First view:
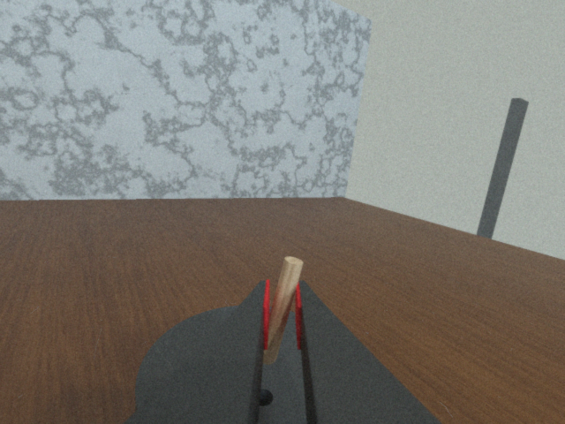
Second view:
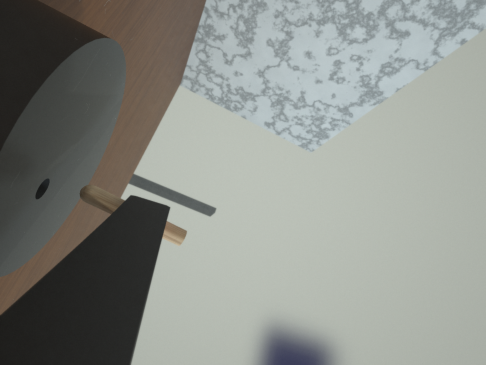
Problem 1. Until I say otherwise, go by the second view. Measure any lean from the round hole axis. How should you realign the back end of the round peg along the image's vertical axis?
Tilt it up
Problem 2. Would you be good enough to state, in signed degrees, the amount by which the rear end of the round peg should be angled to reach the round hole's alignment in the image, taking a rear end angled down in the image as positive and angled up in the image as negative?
-5°
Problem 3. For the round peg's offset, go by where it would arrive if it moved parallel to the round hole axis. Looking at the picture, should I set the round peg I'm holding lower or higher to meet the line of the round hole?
lower
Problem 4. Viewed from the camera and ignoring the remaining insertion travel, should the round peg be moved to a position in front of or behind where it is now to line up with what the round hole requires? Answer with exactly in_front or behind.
in_front
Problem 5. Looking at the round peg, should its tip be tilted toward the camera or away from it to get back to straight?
away
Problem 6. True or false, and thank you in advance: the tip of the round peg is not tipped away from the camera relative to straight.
True
